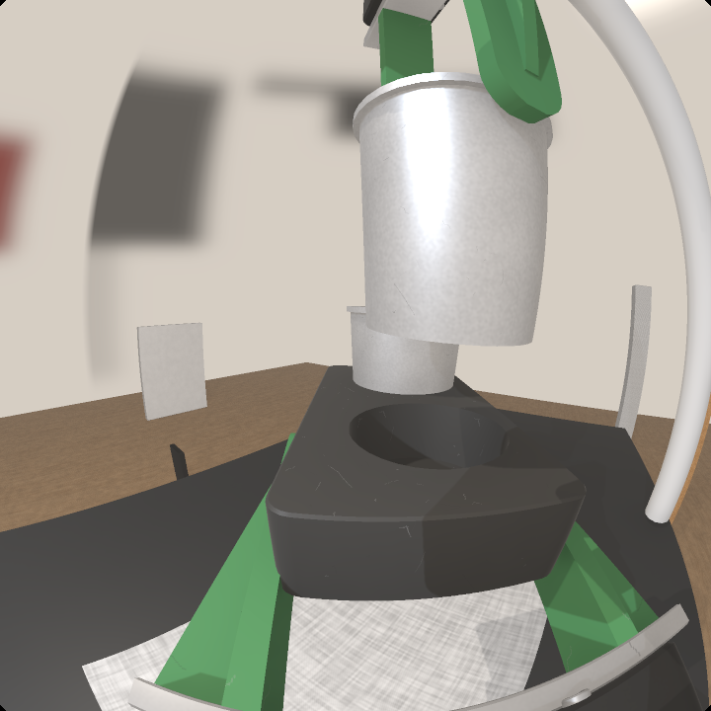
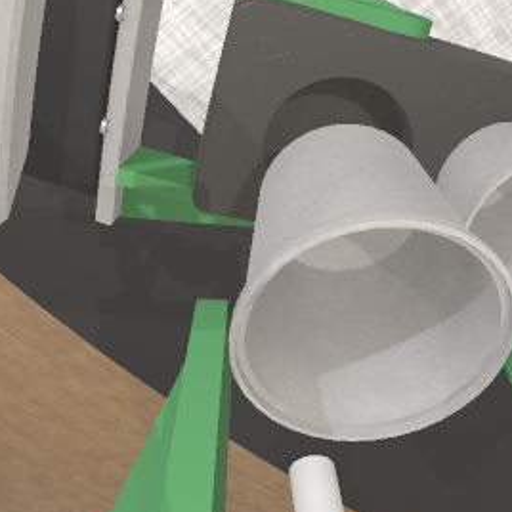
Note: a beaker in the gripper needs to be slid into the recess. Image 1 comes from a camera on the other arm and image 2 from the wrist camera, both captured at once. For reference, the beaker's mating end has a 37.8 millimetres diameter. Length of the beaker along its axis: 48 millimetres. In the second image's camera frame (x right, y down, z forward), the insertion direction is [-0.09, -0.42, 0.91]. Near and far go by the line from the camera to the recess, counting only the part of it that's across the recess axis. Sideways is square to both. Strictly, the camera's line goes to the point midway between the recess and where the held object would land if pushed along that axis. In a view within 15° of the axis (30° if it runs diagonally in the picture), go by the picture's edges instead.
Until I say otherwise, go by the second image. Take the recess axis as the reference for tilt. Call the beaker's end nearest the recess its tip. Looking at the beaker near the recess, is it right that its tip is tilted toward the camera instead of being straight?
No
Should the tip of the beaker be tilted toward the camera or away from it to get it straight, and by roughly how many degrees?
Toward the camera, 1.5°
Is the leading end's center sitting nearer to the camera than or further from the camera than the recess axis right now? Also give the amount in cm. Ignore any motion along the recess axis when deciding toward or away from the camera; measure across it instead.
0.01 cm further
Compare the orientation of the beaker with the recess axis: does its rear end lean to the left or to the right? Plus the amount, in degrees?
3.0° left
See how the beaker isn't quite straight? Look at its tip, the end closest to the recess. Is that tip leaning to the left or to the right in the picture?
Right
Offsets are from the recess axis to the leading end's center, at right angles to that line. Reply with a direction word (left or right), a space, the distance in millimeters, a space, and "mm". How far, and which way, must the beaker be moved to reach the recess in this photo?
right 3.5 mm
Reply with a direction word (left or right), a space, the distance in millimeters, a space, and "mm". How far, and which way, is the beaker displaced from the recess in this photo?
left 3.5 mm
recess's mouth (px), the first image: (429, 428)
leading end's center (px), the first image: (449, 329)
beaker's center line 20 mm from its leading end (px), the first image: (454, 240)
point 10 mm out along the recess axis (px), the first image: (433, 390)
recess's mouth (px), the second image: (338, 151)
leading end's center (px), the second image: (343, 202)
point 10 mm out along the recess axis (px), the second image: (345, 167)
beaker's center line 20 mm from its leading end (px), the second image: (355, 251)
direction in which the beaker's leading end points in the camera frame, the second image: [-0.03, -0.41, 0.91]
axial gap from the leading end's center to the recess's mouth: 2.51 cm
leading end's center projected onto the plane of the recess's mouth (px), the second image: (326, 156)
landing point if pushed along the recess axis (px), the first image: (440, 433)
